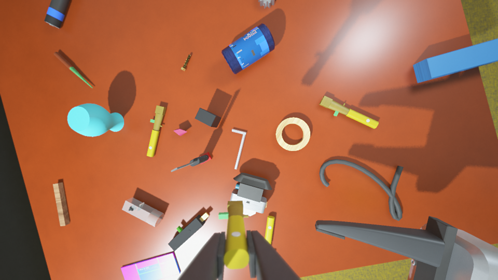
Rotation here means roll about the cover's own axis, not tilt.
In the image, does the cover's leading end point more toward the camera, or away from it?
away
